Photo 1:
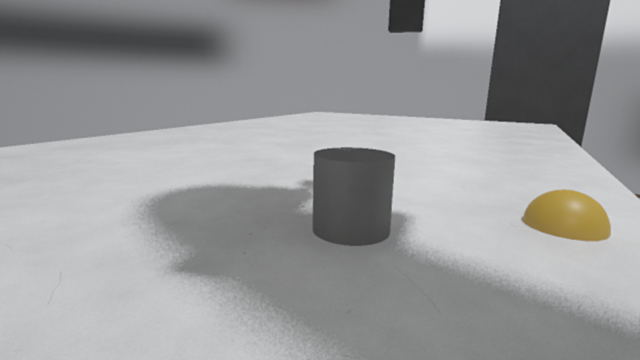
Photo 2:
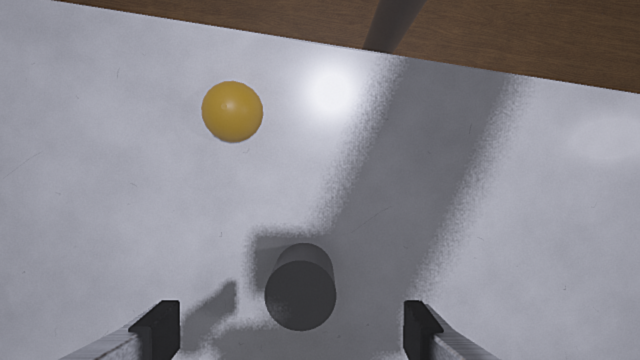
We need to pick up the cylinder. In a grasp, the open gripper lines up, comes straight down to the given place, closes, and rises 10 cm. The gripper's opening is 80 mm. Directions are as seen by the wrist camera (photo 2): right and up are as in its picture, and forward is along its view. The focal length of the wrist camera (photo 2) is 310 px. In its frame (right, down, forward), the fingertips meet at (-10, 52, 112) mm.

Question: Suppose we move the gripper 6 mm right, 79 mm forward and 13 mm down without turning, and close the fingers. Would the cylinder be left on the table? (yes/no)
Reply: no

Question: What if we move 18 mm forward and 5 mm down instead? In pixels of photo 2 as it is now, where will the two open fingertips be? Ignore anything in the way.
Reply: (200, 315) and (391, 315)

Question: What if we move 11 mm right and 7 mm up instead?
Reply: (209, 305) and (432, 305)

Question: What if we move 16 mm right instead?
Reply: (225, 324) and (447, 324)

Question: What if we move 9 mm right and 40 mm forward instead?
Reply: (236, 285) and (399, 286)
